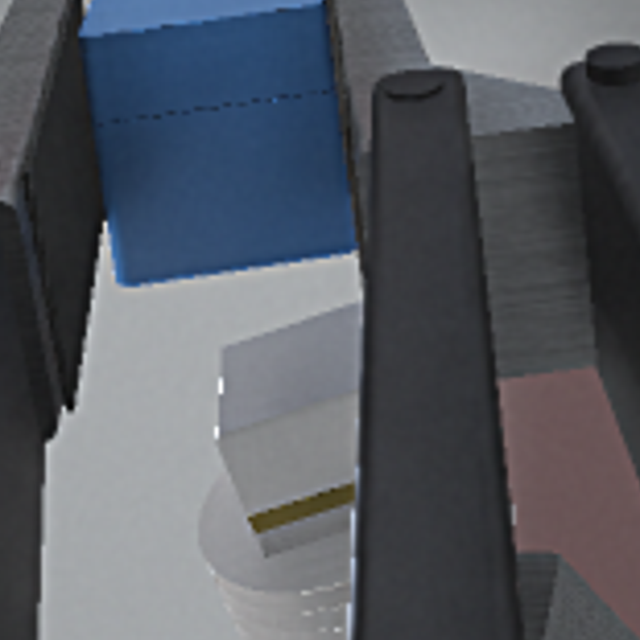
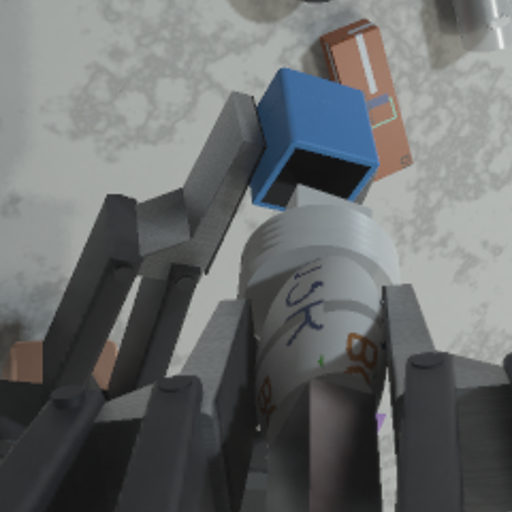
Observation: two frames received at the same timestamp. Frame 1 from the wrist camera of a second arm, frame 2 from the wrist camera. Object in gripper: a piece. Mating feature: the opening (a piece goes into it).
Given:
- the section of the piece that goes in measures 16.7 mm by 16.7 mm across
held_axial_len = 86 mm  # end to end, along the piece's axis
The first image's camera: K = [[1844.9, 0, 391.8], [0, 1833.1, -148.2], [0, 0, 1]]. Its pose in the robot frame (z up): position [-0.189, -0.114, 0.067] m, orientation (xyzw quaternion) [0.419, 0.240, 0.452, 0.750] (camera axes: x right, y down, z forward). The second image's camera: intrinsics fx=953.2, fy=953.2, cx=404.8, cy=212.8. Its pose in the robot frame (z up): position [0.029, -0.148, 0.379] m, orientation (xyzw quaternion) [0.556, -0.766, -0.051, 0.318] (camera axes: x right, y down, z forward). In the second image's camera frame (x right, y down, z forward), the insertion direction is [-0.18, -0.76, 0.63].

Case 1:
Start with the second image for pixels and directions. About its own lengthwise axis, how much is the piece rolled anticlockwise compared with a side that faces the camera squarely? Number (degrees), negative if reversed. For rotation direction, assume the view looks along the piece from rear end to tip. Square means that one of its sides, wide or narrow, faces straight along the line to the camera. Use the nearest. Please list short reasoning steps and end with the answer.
Across its tip, its midline runs from (284, 212) to (354, 235)
Square to the camera, that would run from (282, 224) to (357, 223)
So it's rolled about 23° clockwise
Answer: -23

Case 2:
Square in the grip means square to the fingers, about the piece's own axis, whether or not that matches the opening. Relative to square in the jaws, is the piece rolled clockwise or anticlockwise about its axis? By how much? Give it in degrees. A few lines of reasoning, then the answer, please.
Across its tip, its midline runs from (284, 212) to (354, 235)
Square in the fingers, that would run from (282, 227) to (357, 220)
So it's rolled about 28° clockwise
Answer: 28° clockwise

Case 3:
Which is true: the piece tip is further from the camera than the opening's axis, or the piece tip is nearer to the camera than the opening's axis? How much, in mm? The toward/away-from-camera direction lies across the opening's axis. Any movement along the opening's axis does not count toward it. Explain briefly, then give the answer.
The second image: tip at (319, 224), opening at (315, 184)
The first image: tip at (293, 364), opening at (238, 232)
Let g be the gap along the axis, d the offset away from the second image's camera, and s the offset to the right in the second image
s ≈ -0.5 mm
In the second image it looks 8.4 mm out along the axis: 0.75 g + 0.66 d = 8.4
In the first image it looks 14.0 mm out along the axis: 0.95 g + 0.26 d - 0.18 s = 14.0
Solving: g = 16.2 mm, d = -5.7 mm
Answer: 5.7 mm nearer

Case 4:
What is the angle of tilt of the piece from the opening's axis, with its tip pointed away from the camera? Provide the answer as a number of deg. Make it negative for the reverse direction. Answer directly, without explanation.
14

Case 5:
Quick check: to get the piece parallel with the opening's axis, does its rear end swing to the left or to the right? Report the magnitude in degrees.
5° right

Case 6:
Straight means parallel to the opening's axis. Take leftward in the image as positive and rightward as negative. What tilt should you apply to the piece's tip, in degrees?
5°

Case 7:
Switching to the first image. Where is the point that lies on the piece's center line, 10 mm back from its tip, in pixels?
(326, 443)

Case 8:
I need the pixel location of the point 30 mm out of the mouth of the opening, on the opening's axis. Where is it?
(279, 517)

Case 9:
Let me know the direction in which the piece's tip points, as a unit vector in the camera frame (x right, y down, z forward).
[-0.32, -0.90, -0.29]

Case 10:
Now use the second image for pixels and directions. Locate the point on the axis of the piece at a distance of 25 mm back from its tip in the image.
(320, 302)

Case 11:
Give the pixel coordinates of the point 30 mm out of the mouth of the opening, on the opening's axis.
(333, 291)

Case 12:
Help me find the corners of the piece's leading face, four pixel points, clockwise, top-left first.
(298, 184), (369, 207), (339, 261), (271, 240)

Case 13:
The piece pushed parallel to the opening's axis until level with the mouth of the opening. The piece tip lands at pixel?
(310, 168)

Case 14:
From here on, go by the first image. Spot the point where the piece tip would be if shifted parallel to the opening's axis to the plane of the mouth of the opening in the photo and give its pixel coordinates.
(272, 213)
